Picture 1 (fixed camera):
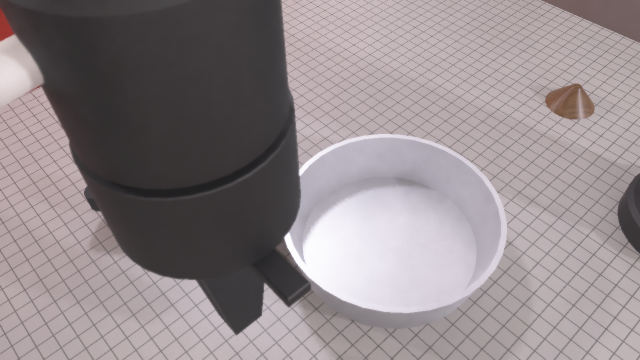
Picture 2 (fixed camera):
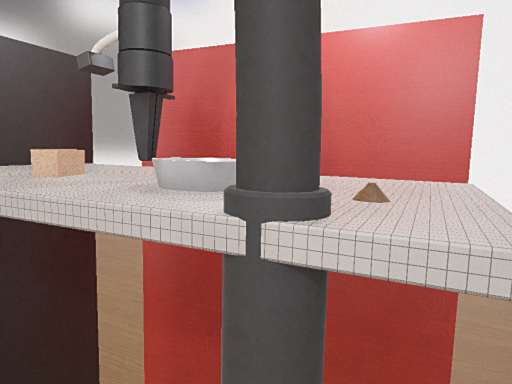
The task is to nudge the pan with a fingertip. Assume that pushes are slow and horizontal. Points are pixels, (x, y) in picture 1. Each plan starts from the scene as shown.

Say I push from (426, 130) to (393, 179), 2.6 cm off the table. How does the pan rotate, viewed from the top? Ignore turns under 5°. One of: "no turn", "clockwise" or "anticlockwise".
no turn

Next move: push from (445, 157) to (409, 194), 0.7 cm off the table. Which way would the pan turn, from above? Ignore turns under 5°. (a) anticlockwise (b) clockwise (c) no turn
c

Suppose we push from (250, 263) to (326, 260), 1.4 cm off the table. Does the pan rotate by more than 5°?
Yes.

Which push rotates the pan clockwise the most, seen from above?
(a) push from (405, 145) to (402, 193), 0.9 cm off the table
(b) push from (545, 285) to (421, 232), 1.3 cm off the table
(a)

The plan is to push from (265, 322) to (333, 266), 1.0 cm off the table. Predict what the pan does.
It slides along with almost no turn.

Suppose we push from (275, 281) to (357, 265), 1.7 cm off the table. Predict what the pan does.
It slides, and turns counterclockwise by about 25° (seen from above).

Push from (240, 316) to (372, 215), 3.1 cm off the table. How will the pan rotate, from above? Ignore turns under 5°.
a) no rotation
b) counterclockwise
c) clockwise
a
